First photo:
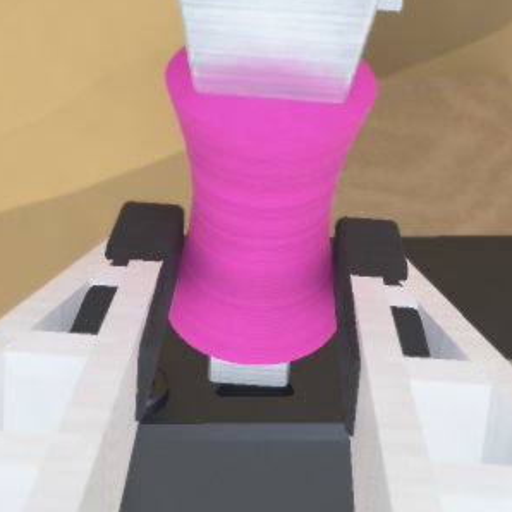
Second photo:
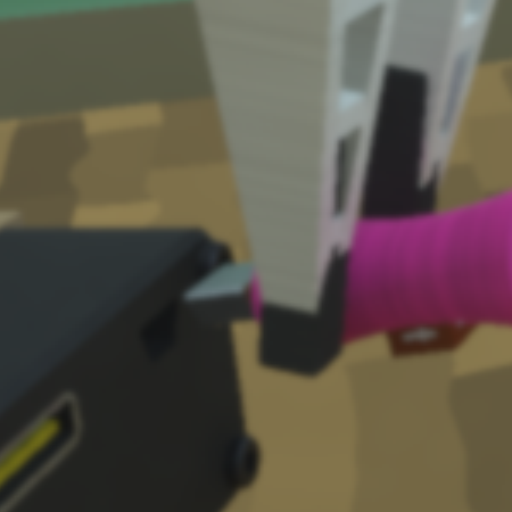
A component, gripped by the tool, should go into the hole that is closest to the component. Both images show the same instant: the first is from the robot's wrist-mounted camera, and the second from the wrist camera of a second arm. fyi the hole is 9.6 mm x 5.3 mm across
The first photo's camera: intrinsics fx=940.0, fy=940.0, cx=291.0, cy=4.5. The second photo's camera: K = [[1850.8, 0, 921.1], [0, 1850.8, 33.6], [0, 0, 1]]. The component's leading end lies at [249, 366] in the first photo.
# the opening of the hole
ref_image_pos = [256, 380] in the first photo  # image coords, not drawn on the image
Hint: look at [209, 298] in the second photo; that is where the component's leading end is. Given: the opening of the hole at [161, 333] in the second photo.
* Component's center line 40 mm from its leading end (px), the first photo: [269, 99]
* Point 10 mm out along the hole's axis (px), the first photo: [252, 316]
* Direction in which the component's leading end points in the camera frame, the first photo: [-0.07, 0.84, 0.54]
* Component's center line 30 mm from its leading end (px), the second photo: [443, 268]
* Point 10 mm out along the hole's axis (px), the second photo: [244, 333]
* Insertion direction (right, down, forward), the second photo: [-1.00, 0.01, 0.06]
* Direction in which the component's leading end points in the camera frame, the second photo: [-0.97, 0.15, 0.21]
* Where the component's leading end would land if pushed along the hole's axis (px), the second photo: [157, 299]
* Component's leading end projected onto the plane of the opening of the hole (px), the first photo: [251, 407]

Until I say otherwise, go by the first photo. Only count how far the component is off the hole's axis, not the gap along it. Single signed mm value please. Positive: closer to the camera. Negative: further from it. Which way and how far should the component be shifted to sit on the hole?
-4.3

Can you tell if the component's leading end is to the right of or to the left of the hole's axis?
Left

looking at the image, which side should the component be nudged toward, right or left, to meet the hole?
right

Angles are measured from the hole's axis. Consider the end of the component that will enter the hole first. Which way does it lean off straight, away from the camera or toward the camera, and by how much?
Away from the camera, 10.5°

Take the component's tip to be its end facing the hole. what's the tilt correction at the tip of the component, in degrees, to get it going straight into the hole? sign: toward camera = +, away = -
+10.5°

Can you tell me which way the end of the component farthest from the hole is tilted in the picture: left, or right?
Right

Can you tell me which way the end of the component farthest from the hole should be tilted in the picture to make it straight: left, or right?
Left

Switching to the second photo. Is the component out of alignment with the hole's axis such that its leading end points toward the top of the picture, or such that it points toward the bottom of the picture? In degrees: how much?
Down, 6.4°

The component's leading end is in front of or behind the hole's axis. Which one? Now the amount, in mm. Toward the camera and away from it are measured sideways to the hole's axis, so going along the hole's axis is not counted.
In front, 1.5 mm

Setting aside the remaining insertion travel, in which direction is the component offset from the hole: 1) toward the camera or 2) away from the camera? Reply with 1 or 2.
1
